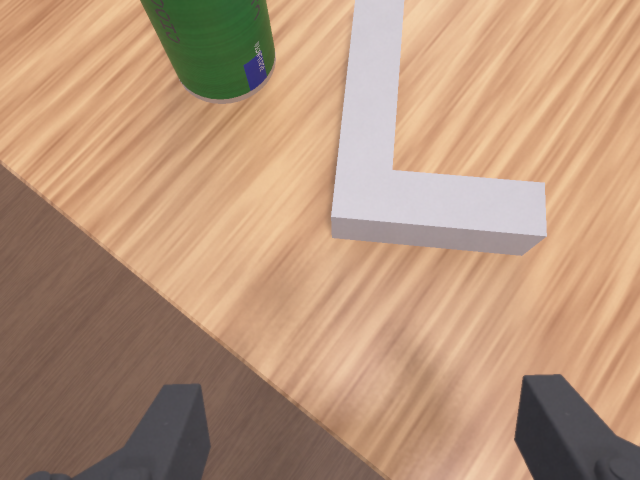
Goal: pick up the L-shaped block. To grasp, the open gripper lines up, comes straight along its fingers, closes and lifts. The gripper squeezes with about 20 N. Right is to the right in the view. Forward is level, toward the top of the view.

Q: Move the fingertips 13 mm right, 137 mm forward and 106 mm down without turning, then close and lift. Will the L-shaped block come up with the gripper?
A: No.
